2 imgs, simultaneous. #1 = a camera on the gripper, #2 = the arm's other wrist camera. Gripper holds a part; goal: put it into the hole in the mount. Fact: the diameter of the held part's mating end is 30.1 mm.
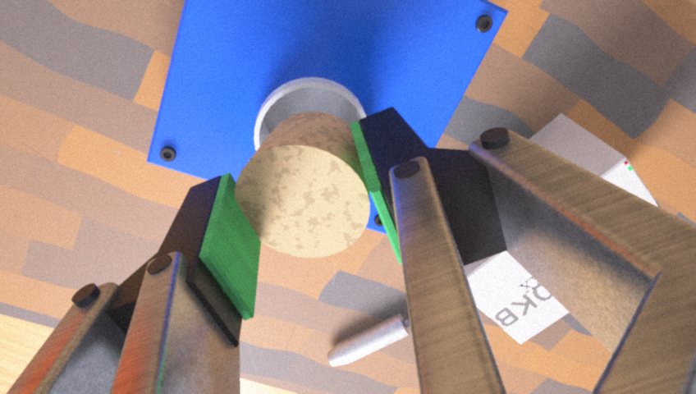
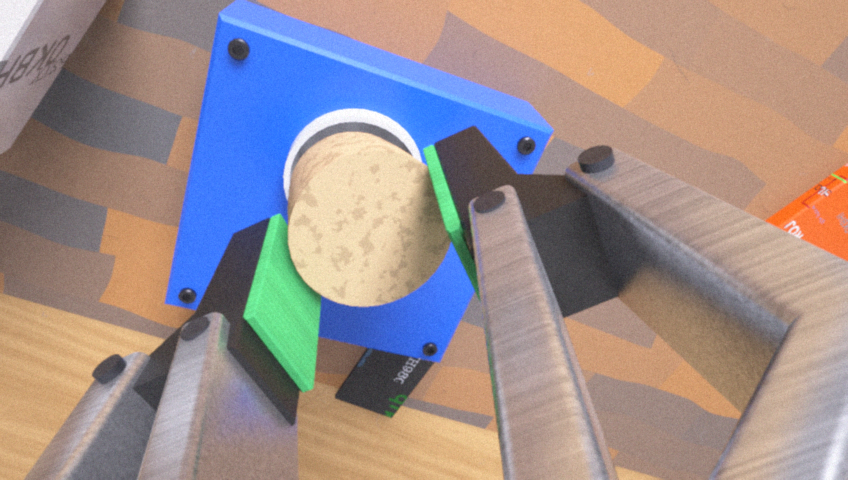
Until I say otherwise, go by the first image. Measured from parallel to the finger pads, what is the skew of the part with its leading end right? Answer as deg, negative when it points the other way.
12
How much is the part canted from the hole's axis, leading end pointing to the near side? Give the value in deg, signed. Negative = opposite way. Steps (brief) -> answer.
Leading end at [316, 158]
20 mm back along its center line: [303, 199]
If it were straight, that would be at [320, 194]
The difference has a component of 4.4 px to the far side
At about 3.66 px/mm, that's 4.4 / 3.66 = 1.2 mm
Its back end leans asin(1.2 / 20) = 3° that way, so its leading end points to the near side
Final answer: 3
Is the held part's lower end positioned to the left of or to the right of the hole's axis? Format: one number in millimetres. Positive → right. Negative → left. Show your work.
Leading end at [316, 158], hole at [313, 139]
Gap along the axis ≈ 8.7 mm
Pushed straight in, it lands at [315, 145]
Its miss has a component of 1.7 px right
Scale that way ≈ 3.47 px/mm
Offset = 1.7 / 3.47 = 0.5 mm
Final answer: 0.5
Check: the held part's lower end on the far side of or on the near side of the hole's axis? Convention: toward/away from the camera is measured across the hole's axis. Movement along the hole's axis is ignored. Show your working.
The first image: leading end at [316, 158], hole at [313, 139]
The second image: leading end at [351, 192], hole at [355, 184]
Let g be the gap along the axis, d the offset away from the first image's camera, and s the offset to the right in the first image
s ≈ 0.5 mm
In the first image it looks 5.1 mm out along the axis: 0.39 g + 0.92 d = 5.1
In the second image it looks 1.9 mm out along the axis: 0.41 g - 0.9 d + 0.15 s = 1.9
Solving: g = 8.6 mm, d = 1.9 mm
Final answer: Far side
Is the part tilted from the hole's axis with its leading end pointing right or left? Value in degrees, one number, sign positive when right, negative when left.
12
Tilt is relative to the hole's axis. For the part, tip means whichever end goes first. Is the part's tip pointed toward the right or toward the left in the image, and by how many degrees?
Toward the right, 12°
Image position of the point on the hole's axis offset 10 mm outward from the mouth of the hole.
[314, 154]
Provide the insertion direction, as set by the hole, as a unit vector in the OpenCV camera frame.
[-0.10, -0.50, 0.86]
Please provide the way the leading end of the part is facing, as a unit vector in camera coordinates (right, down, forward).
[0.10, -0.56, 0.82]
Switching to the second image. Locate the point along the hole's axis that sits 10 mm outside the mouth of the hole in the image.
[355, 202]
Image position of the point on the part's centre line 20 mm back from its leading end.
[371, 227]
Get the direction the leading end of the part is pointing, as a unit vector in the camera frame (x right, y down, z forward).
[-0.30, -0.41, 0.86]
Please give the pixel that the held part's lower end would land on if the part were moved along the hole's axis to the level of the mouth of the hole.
[351, 177]
